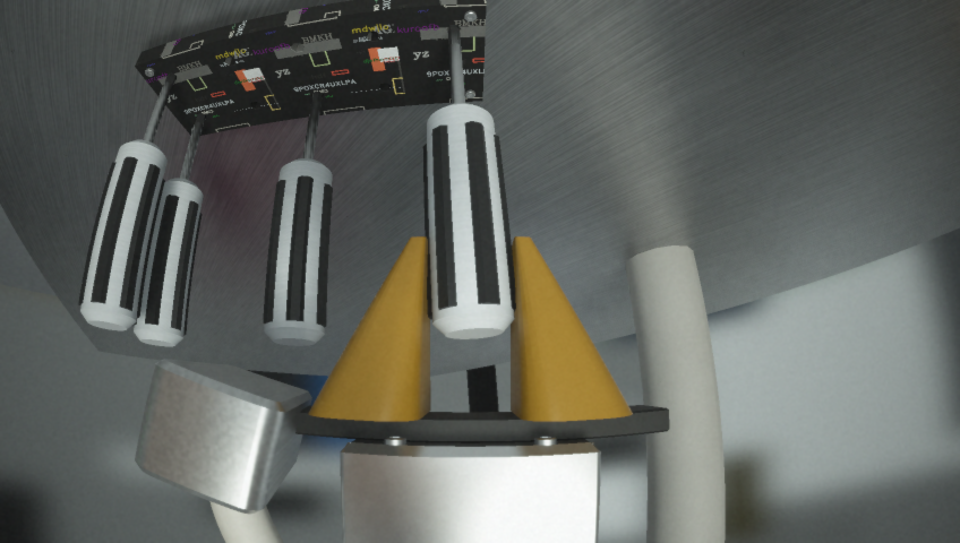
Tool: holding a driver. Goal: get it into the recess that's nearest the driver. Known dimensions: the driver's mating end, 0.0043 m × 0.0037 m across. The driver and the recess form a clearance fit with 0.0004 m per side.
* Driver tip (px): (453, 30)
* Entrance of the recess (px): (453, 29)
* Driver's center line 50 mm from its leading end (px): (460, 136)
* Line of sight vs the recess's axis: 40°
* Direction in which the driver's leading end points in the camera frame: [-0.06, -0.94, 0.33]
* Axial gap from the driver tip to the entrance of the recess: 0.2 mm
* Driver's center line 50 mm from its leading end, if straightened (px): (461, 136)
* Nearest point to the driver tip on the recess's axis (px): (453, 30)

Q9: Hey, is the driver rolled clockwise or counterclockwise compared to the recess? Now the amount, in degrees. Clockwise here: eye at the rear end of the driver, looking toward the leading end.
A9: Unclear from this view: somewhere between 18° clockwise and 13° counterclockwise. I'd look again from closer, or from another side.

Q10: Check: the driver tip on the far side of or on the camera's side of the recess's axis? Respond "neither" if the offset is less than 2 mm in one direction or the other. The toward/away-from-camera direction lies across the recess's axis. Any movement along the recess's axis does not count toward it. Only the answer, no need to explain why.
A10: neither
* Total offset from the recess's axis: 0.0 mm
